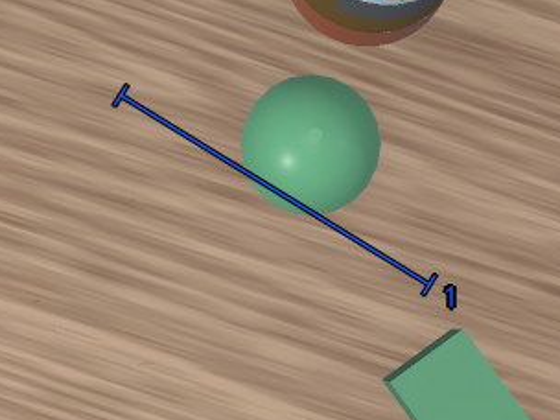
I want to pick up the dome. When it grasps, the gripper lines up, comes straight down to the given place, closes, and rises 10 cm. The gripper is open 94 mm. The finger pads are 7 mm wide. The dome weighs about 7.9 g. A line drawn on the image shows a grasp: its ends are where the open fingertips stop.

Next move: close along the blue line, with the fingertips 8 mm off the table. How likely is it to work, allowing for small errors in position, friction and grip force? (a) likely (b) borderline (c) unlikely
c
